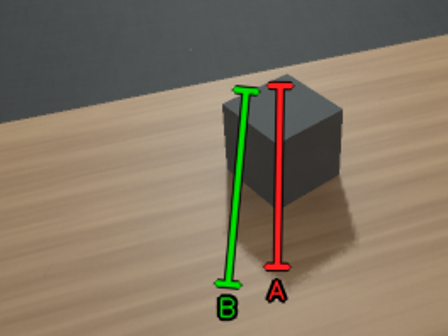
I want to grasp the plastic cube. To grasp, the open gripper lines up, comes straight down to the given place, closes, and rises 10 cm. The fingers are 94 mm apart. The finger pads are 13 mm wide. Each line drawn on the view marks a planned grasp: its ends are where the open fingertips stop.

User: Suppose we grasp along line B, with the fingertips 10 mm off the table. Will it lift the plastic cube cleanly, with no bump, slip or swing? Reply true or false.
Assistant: false
